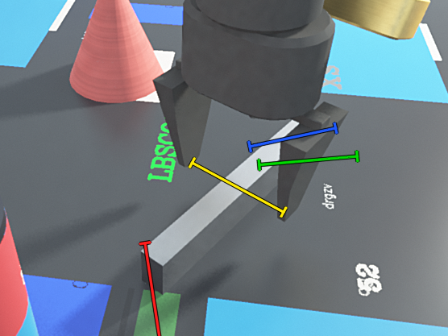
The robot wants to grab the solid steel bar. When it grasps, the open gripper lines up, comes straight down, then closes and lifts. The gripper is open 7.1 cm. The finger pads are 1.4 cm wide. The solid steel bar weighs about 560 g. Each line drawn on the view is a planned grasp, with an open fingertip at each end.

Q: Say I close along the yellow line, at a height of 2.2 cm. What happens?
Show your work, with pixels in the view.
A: Open fingertips: (192, 162) and (283, 212)
Way in: clear.
The fingers overlap it by 0.4 cm from their tips.
Width at the pads: 1.5 cm
Once gripped, the pads press on it head-on.
Weight: about 560 g
Center of mass: (237, 195), 0.2 cm horizontally from the middle of where it's gripped
The pads can hold that.
Answer: It's held firmly, and lifts cleanly.
